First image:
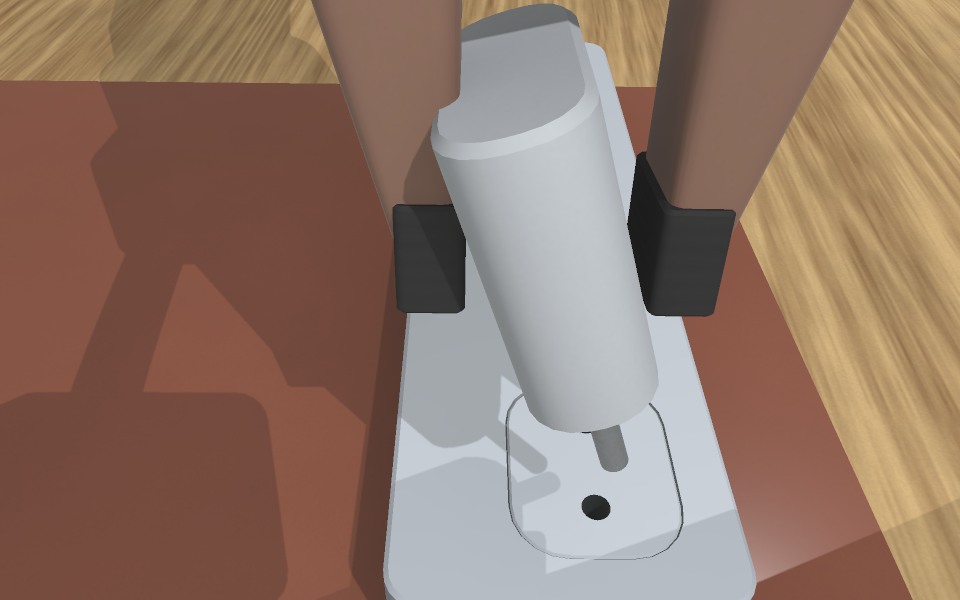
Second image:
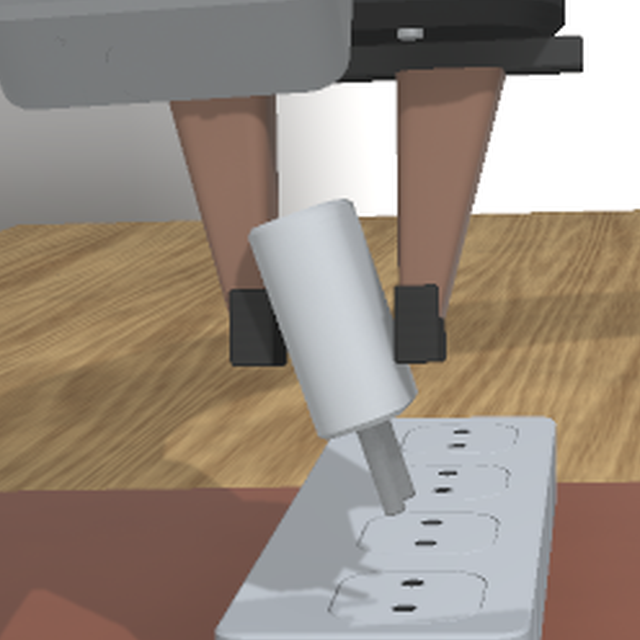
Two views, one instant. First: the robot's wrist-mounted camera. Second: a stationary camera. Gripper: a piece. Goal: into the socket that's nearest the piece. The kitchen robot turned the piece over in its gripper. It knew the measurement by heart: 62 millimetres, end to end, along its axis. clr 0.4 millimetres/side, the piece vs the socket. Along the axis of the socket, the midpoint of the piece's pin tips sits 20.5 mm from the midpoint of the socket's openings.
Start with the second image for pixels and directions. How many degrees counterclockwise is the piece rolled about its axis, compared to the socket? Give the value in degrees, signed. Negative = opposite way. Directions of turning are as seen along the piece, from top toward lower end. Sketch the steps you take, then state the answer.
Across its lower end, its midline runs from [392, 509] to [411, 502]
Matched to the socket, that would run from [392, 509] to [411, 502]
So it's rolled about 0°
So: 0
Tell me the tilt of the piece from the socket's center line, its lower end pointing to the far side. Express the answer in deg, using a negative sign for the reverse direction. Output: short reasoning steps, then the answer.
If it were straight, the piece would be seen about 76° from end-on
It's seen about 83° from end-on
Its top leans 83 - 76 = 7° to the far side, so its lower end points to the near side
So: -7
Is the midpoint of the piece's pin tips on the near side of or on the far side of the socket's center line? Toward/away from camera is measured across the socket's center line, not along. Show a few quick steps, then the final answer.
The second image: lower end at [401, 506], socket at [408, 595]
The first image: lower end at [607, 417], socket at [590, 463]
Let g be the gap along the axis, d the offset away from the second image's camera, and s the offset to the right in the second image
s ≈ -0.8 mm
In the second image it looks 18.2 mm out along the axis: 0.96 g + 0.28 d = 18.2
In the first image it looks 7.8 mm out along the axis: 0.6 g + 0.75 d + 0.29 s = 7.8
Solving: g = 20.7 mm, d = -5.8 mm
So: Near side
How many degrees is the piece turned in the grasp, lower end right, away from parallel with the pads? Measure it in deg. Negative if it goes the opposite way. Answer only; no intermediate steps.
18
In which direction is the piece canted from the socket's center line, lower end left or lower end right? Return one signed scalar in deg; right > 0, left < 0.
17
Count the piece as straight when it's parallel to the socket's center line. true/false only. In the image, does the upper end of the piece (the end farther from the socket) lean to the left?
true
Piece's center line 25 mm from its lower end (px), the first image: [574, 302]
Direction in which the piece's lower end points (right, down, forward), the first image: [0.29, 0.76, 0.59]
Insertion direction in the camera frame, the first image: [-0.02, 0.74, 0.68]
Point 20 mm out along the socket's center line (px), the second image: [405, 501]
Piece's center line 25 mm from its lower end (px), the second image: [361, 389]
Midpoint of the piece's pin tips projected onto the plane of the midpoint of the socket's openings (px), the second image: [404, 603]
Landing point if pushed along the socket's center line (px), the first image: [591, 488]
